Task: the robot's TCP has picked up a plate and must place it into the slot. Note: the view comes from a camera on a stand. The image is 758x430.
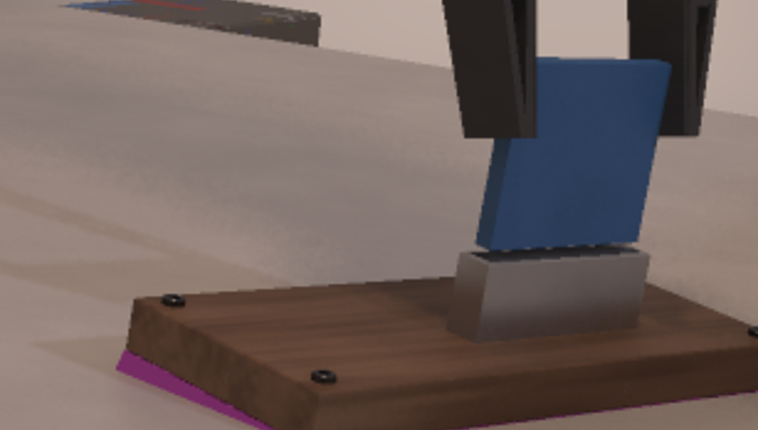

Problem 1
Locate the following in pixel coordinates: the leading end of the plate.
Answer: x=558, y=243
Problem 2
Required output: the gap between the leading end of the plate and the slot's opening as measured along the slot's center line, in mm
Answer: 1.8
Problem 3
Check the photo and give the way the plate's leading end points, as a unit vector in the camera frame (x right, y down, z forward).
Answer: [-0.18, 0.97, 0.16]
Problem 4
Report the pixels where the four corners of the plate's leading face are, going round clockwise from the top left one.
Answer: x=474, y=244, x=622, y=236, x=637, y=242, x=490, y=251
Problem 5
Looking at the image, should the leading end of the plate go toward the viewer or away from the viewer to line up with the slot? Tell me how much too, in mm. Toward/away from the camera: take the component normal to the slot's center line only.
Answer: Unclear from this view: somewhere between 4.0 mm toward and 6.0 mm away. A closer look or another angle would help.
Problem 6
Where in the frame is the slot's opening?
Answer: x=558, y=252
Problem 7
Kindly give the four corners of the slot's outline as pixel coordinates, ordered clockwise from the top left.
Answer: x=471, y=253, x=621, y=244, x=640, y=251, x=489, y=261
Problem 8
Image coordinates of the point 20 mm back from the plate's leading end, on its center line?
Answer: x=575, y=151
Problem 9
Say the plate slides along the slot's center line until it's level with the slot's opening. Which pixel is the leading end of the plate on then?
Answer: x=556, y=251
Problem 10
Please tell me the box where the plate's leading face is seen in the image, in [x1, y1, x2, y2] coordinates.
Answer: [474, 236, 637, 251]
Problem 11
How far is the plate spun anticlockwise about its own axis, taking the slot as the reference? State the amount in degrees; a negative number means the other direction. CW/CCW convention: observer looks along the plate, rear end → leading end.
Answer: 0
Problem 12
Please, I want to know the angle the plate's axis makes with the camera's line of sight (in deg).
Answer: 77
